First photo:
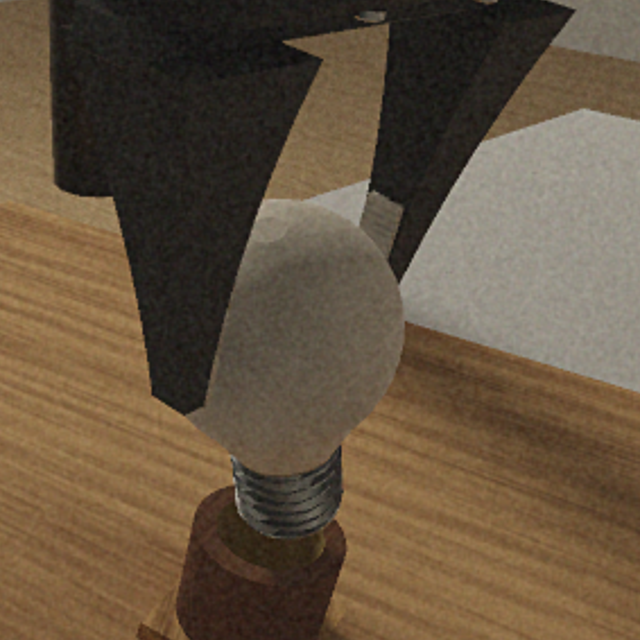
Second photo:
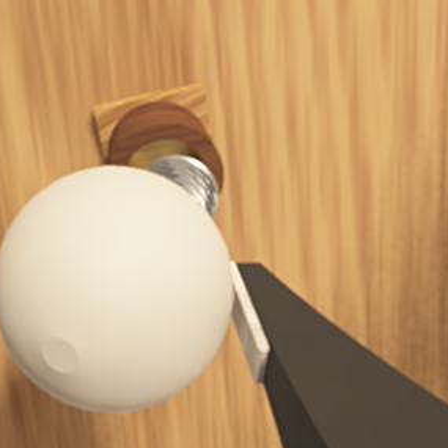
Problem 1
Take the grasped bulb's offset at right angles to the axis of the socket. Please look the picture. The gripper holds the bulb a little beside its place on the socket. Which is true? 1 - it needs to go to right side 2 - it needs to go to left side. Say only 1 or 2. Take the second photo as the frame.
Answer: 2

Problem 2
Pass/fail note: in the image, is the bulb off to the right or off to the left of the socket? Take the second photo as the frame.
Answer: Off to the right

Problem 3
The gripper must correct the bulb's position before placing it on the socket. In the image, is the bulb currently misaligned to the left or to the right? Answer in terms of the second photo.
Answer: To the right

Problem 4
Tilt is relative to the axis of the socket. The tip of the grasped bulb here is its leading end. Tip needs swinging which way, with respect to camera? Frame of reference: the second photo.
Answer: Toward the camera.

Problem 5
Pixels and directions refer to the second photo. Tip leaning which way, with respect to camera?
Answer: Away from the camera.

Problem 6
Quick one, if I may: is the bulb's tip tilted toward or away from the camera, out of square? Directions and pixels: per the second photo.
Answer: Away

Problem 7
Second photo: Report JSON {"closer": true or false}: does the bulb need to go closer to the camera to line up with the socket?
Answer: {"closer": true}

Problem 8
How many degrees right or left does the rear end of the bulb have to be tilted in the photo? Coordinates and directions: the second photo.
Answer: 20° right.

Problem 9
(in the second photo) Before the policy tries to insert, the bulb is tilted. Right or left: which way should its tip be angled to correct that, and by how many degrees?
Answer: Left, 20 degrees

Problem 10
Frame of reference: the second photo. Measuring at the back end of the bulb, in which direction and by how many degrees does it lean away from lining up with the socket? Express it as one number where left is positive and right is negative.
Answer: +20°
